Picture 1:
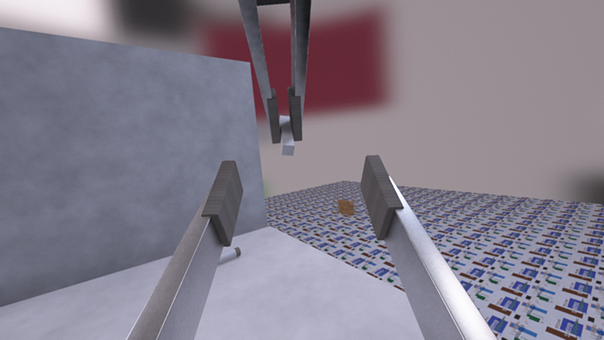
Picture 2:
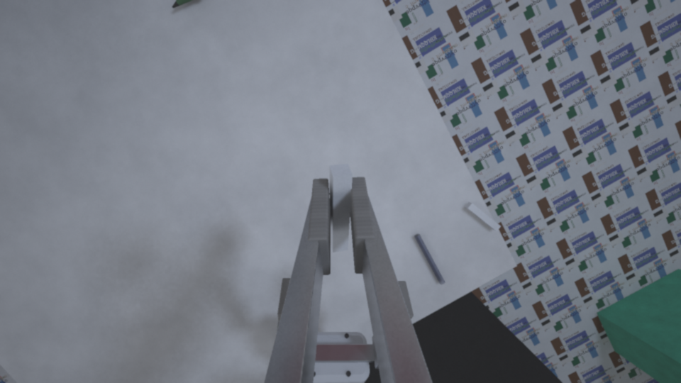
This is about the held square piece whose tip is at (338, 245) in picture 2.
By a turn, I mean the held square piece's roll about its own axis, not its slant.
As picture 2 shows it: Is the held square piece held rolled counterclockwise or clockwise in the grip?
Counterclockwise
